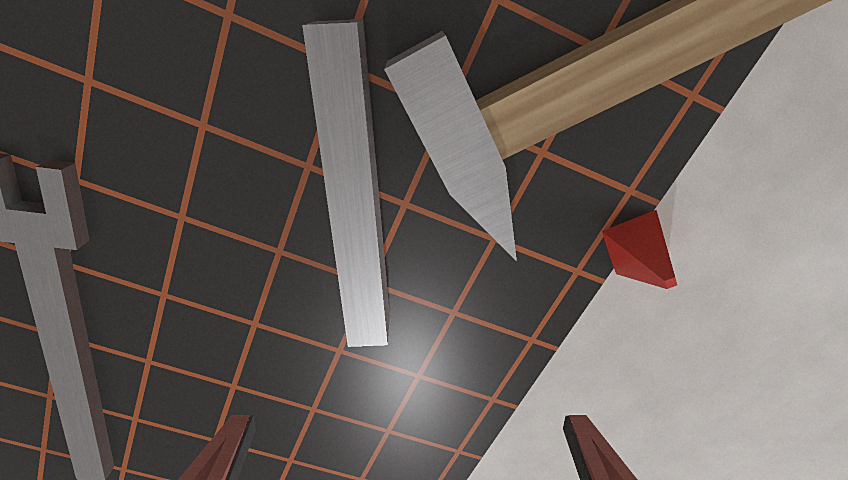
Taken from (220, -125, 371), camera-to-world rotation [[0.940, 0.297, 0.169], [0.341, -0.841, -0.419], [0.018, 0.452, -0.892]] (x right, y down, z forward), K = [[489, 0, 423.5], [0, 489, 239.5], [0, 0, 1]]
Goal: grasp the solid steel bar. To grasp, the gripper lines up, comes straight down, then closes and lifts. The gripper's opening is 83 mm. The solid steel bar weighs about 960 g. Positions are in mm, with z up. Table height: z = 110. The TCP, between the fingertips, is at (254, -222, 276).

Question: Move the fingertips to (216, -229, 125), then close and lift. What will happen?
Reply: It's held firmly, and lifts cleanly.

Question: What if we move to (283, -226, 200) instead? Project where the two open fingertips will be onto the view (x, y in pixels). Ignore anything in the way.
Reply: (375, 303) and (572, 304)

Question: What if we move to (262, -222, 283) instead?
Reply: (277, 449) and (597, 449)

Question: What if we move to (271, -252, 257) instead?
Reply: (305, 449) and (553, 449)
